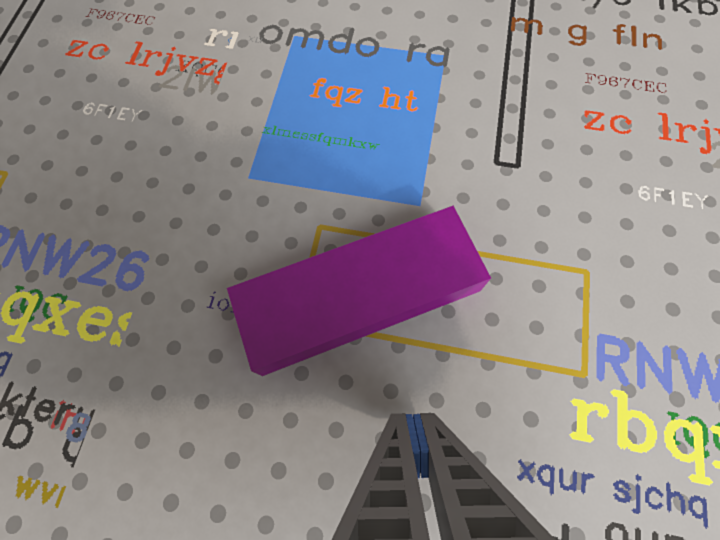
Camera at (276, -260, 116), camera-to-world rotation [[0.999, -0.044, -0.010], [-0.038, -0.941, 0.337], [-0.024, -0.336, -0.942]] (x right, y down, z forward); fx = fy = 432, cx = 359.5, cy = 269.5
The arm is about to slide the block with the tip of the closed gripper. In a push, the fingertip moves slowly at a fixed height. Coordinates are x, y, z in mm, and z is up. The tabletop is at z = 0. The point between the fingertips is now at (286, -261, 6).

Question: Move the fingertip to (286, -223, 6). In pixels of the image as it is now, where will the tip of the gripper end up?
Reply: (403, 276)

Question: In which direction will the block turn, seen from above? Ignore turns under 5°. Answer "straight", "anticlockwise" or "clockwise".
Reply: anticlockwise
